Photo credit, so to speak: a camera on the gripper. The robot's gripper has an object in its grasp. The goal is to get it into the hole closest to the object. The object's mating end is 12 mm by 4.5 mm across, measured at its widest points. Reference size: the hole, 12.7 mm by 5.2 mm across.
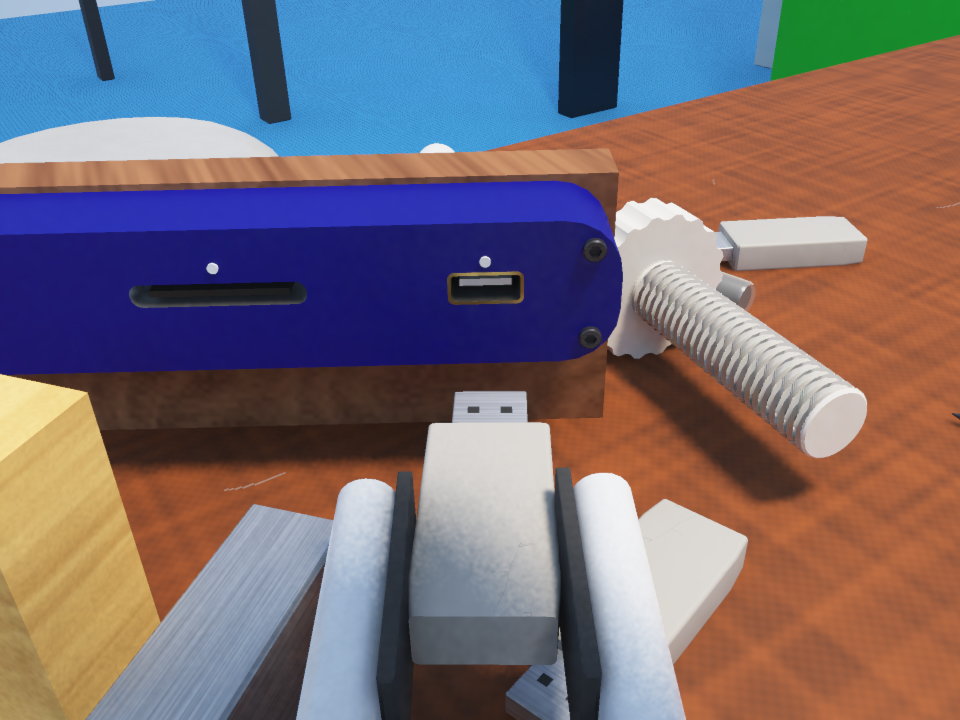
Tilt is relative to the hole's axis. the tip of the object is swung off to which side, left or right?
right

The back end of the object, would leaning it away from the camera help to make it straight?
Yes

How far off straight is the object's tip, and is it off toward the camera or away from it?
2.0°, away from the camera

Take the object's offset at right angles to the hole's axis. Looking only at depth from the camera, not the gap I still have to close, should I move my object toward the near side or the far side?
Toward the near side.

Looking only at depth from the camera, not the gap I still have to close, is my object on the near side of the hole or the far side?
It's on the far side.
